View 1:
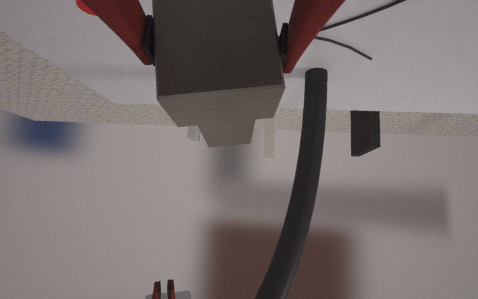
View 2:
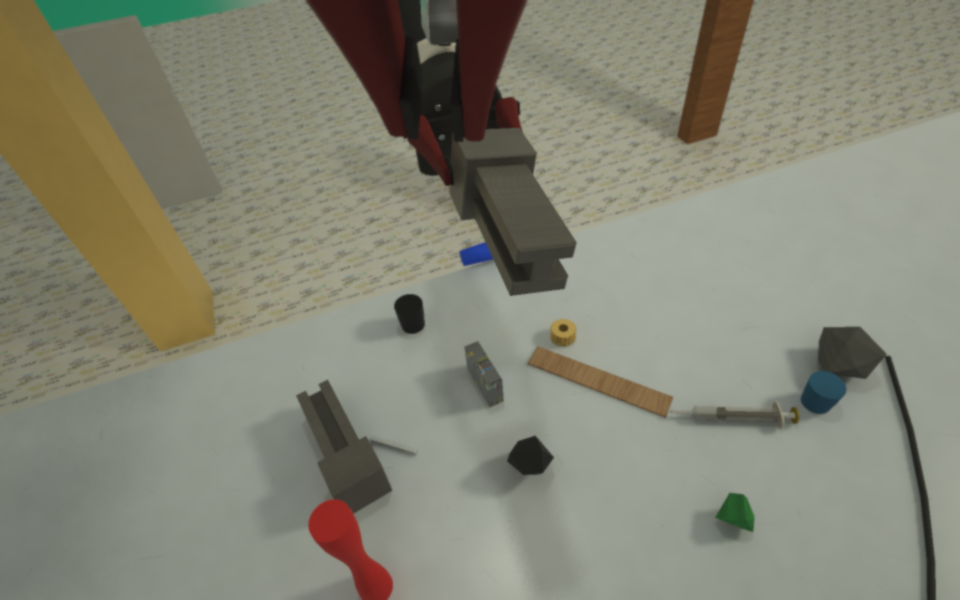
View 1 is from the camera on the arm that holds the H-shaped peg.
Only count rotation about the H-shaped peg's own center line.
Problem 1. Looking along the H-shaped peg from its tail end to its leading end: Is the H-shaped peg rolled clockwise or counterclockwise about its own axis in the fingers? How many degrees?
10° counterclockwise

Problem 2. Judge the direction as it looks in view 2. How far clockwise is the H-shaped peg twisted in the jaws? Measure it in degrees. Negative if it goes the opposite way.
10

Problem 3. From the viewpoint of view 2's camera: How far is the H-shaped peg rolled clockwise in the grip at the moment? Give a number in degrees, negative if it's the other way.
10

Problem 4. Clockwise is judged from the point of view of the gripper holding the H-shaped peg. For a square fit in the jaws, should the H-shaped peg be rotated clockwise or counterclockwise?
clockwise
